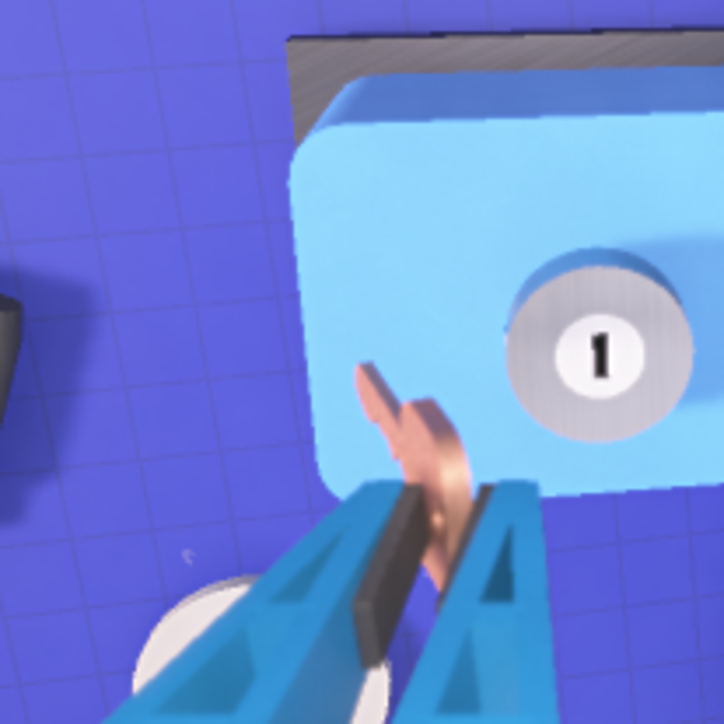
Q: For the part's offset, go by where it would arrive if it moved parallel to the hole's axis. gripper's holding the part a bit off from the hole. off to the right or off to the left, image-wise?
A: to the left
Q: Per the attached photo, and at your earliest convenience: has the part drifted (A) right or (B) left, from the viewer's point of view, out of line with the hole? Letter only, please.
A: B
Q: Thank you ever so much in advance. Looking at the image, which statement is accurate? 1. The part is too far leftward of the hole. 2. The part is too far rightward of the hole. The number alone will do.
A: 1
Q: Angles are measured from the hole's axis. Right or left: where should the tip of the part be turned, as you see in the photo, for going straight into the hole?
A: right
